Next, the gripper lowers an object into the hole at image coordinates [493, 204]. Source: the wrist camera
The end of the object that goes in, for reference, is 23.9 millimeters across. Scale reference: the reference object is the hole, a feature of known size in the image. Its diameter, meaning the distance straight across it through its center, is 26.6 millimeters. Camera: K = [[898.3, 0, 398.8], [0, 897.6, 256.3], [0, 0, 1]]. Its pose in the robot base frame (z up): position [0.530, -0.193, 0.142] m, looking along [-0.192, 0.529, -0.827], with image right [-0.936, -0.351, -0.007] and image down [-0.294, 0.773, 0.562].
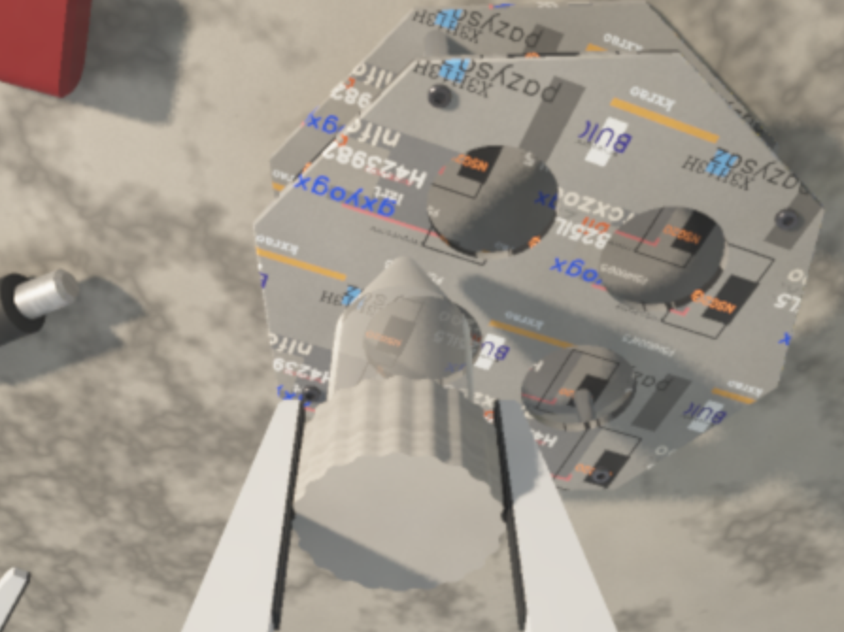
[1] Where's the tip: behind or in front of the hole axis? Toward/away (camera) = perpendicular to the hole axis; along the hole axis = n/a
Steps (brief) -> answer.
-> Tip at (404, 269), hole at (493, 204)
Gap along the axis ≈ 9.8 mm
Pushed straight in, it lands at (404, 241)
Its miss has a component of 30.4 px away from the viewer
Scale that way ≈ 4.19 px/mm
Offset = 30.4 / 4.19 = 7.3 mm
So: behind
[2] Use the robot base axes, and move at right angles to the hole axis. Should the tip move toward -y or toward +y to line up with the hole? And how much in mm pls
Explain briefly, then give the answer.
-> Move to the right ≈ 18.4 mm, along [-0.90, -0.44, 0.00]
Move away from the viewer ≈ -7.3 mm, along [-0.44, 0.90, 0.00]
y: 18.4 × -0.44 + -7.3 × 0.9 = -14.7 mm
So: 14.7 mm -y
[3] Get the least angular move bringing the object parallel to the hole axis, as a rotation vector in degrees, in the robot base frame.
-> [1, -1, 0]
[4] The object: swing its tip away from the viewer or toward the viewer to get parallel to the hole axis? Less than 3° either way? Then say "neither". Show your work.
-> If it were straight, the object would be seen about 35° from end-on
It's seen about 36° from end-on
Its rear end leans 36 - 35 = 1° away from the viewer, so its tip points toward the viewer
So: neither
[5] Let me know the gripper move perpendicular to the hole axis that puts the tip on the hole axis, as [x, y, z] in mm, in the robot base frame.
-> [-13.4, -14.6, 0.0]
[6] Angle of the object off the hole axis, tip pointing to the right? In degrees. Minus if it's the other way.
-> 1
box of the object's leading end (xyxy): [389, 256, 419, 281]
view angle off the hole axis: 31°
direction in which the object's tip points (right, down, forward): [0.02, -0.57, 0.82]
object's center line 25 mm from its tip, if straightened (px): (404, 351)
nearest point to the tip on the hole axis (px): (497, 231)
